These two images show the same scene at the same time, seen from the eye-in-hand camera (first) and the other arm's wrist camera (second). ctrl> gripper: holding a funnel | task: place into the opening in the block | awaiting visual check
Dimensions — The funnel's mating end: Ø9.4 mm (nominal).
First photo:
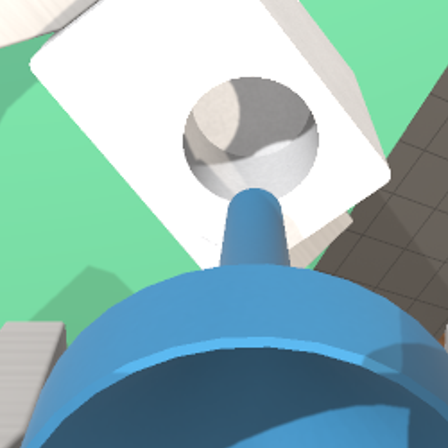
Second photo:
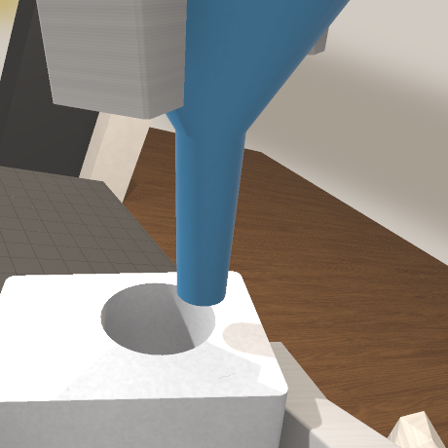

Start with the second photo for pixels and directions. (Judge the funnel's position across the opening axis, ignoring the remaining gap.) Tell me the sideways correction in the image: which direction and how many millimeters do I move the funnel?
Left, 6.8 mm
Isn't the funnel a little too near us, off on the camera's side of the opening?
Yes
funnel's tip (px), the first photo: [254, 213]
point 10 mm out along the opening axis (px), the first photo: [250, 169]
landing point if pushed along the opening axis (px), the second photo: [198, 330]
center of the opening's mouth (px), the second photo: [157, 315]
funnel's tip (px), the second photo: [201, 291]
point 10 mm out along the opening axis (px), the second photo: [158, 264]
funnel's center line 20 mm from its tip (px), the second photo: [207, 171]
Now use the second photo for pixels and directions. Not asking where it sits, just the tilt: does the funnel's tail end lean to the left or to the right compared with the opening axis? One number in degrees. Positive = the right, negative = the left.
0
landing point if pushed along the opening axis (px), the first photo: [254, 190]
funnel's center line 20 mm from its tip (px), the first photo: [254, 289]
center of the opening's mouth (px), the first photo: [250, 141]
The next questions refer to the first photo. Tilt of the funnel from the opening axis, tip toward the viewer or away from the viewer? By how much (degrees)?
0 deg
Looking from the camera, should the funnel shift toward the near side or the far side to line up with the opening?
Near side
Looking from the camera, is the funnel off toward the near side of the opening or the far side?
Far side
